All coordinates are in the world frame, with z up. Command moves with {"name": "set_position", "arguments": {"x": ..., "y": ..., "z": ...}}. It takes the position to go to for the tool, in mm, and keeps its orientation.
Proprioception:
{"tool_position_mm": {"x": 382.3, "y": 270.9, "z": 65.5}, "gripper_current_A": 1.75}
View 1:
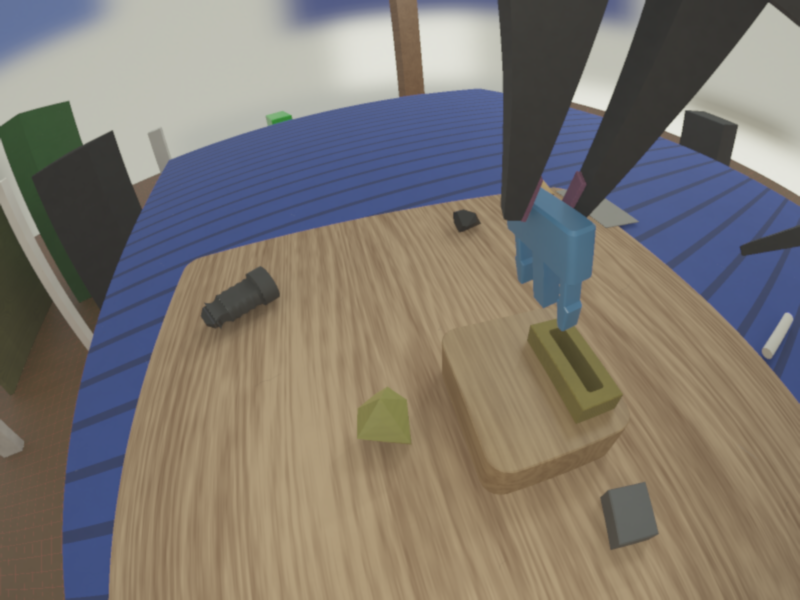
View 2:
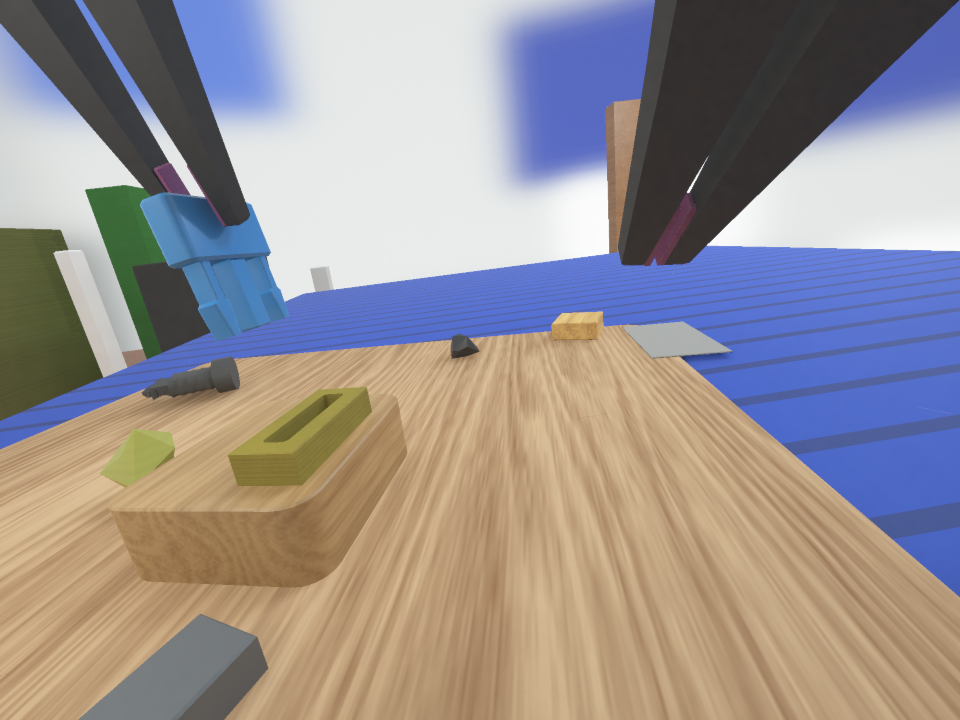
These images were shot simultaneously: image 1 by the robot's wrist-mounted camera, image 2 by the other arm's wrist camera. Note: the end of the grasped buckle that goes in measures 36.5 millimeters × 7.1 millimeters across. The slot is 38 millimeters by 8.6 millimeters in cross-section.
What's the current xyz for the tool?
{"x": 382.3, "y": 270.9, "z": 65.5}
